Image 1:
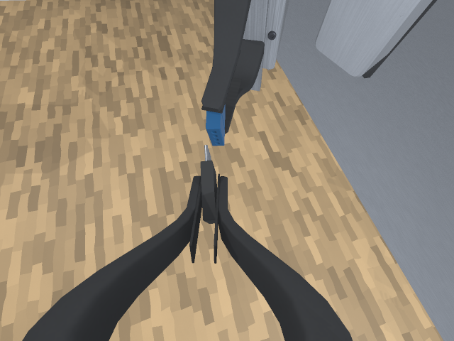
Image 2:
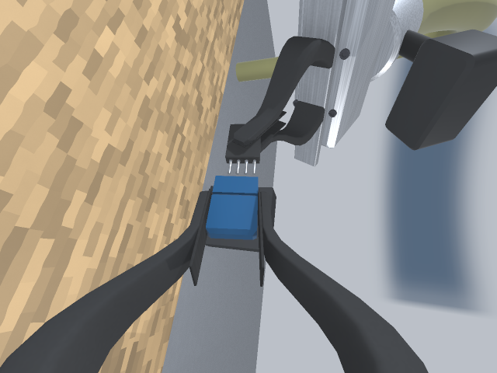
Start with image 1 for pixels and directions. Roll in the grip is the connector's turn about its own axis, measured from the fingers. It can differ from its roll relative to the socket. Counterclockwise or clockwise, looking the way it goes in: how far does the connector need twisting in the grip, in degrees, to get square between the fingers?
clockwise, 4 degrees

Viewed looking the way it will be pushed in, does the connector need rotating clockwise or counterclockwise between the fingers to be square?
clockwise

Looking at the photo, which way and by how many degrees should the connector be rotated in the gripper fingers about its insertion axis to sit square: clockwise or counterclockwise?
clockwise, 4°

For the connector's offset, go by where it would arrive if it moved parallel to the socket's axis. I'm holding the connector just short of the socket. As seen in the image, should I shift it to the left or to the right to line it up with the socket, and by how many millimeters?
To the right, 3 mm

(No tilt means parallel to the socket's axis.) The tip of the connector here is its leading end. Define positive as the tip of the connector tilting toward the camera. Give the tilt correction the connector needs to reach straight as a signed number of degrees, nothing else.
2

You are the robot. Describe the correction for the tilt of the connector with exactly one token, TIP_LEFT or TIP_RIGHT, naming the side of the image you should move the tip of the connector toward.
TIP_RIGHT
